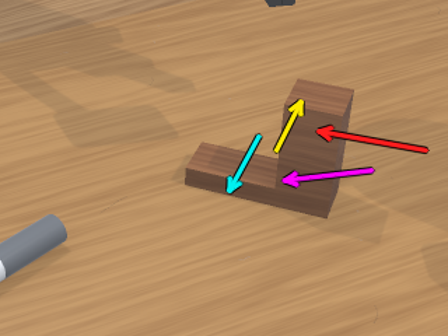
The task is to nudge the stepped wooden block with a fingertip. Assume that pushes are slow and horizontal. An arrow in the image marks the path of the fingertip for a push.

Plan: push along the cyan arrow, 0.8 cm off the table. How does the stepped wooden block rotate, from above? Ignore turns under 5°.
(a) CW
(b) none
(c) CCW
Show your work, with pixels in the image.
The push goes from [258, 136] to [229, 190].
In the image, it goes mostly down.
The center of mass is at [293, 155]. Projected to the push's height, it's at [290, 182].
The push's line passes left of the center of mass.
Pushing down, left of the center of mass, turns it counterclockwise.
Answer: c
